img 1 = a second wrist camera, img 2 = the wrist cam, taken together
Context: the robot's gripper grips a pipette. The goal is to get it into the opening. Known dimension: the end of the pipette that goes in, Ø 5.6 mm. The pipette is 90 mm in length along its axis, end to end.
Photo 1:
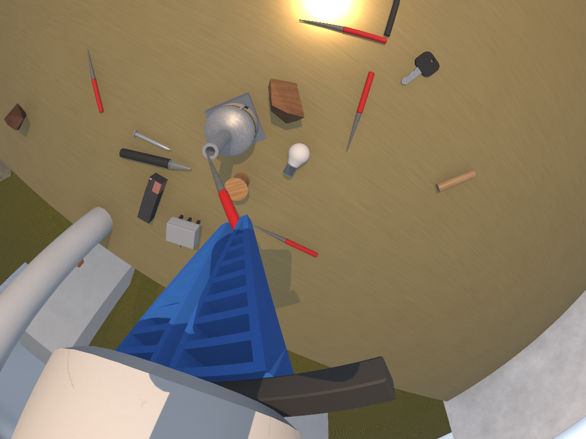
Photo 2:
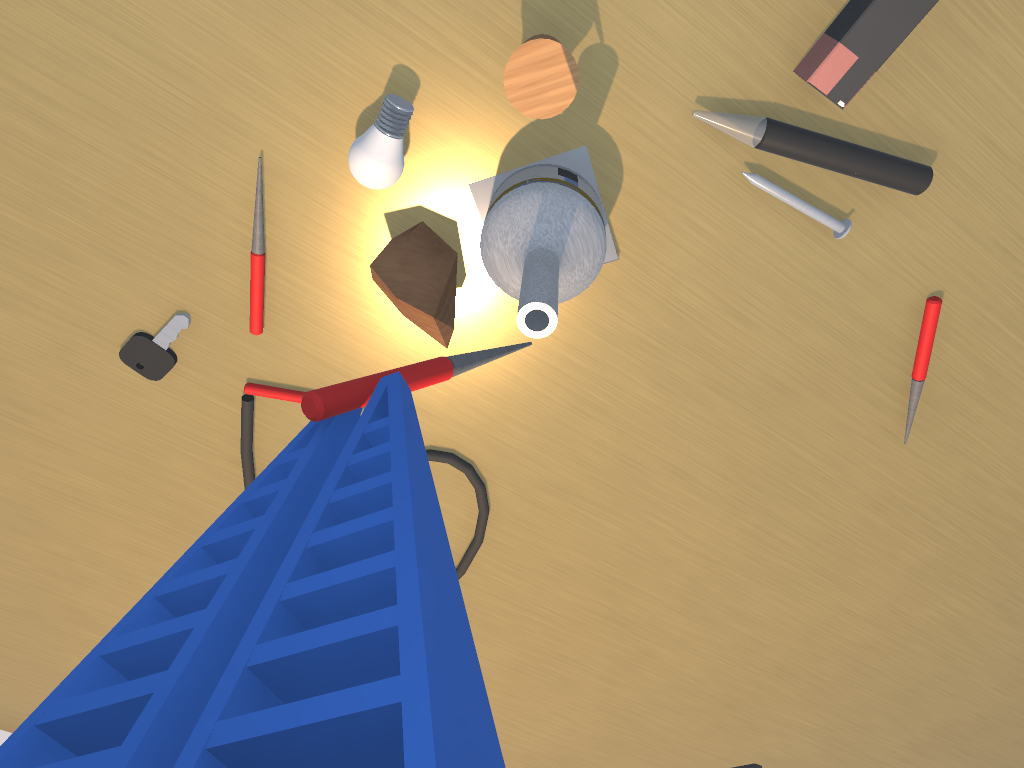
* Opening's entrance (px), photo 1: [210, 151]
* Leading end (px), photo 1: [207, 153]
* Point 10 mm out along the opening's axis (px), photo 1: [206, 155]
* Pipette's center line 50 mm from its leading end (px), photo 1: [225, 199]
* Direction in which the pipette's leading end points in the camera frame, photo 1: [-0.43, -0.70, 0.56]
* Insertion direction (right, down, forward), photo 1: [0.02, -0.53, 0.85]
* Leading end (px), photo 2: [530, 343]
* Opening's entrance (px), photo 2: [536, 320]
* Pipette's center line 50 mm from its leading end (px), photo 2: [431, 372]
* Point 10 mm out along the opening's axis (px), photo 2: [535, 335]
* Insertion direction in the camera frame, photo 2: [0.07, -0.55, 0.83]
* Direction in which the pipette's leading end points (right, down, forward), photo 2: [0.51, -0.19, 0.84]
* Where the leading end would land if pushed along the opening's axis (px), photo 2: [532, 325]
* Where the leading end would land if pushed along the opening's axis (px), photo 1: [211, 149]
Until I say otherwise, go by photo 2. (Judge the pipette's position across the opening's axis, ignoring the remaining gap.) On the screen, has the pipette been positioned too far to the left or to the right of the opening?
It has been positioned too far to the left.
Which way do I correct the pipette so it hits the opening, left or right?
right
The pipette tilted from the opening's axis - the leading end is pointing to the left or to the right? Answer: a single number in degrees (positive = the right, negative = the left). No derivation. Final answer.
28
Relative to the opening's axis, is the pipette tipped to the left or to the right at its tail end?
Left
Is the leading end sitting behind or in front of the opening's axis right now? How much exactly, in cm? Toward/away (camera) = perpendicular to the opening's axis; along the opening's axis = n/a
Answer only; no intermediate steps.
Behind, 0.19 cm
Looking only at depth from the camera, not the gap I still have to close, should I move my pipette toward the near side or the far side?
Toward the near side.
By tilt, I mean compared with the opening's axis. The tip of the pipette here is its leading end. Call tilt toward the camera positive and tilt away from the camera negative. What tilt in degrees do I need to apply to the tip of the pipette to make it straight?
+18°
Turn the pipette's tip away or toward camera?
toward
